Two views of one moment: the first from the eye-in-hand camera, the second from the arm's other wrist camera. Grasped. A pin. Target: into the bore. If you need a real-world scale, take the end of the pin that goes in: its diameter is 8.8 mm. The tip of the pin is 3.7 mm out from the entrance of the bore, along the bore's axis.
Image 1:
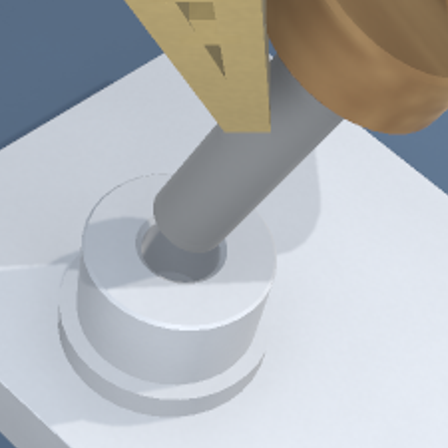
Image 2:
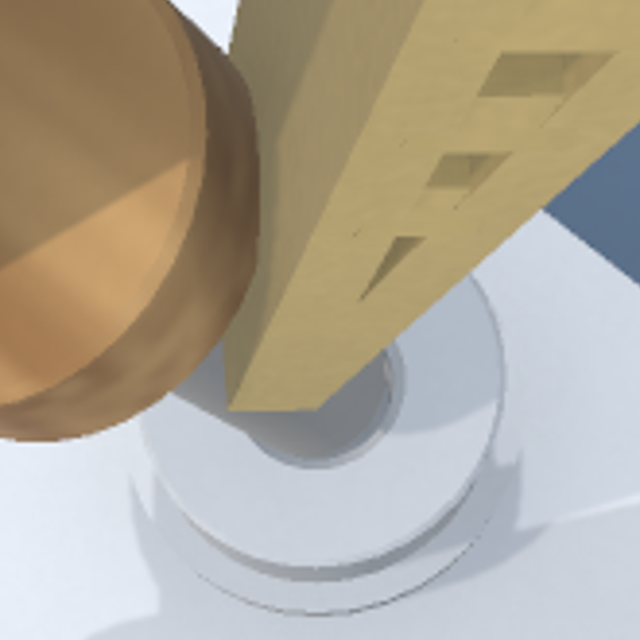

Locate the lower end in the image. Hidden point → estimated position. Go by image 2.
(317, 386)
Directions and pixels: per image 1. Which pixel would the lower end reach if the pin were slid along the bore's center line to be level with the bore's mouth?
(182, 240)
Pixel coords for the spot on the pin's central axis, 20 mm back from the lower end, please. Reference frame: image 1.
(276, 123)
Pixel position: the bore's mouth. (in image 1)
(181, 246)
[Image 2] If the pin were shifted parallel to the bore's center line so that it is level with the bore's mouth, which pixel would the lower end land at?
(318, 396)
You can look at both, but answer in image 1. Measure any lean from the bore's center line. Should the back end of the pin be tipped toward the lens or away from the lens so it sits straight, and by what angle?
Away from the lens, 2°
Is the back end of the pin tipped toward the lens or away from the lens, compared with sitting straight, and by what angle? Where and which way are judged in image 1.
Toward the lens, 2°
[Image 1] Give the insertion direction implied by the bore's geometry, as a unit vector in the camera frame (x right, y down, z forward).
[-0.23, 0.54, 0.81]
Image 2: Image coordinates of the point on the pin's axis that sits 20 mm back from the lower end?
(183, 300)
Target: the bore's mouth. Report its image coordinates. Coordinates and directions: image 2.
(317, 383)
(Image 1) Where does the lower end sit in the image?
(186, 220)
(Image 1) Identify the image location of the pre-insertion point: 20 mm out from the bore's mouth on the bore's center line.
(207, 126)
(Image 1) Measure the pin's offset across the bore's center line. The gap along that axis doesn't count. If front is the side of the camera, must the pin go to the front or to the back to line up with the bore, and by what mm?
To the front, 0.8 mm.
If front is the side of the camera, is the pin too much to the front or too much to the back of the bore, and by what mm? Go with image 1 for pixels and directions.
Too much to the back, 0.8 mm.
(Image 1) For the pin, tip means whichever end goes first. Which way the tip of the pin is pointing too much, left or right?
It points too much to the left.
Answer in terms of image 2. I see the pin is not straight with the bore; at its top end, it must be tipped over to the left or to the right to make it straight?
It must be tipped to the right.
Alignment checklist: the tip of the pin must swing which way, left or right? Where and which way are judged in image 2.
left
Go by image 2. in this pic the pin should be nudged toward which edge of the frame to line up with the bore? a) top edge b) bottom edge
a
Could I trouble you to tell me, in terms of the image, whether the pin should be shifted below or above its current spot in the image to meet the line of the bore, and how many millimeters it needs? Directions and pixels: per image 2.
Above, 0.8 mm
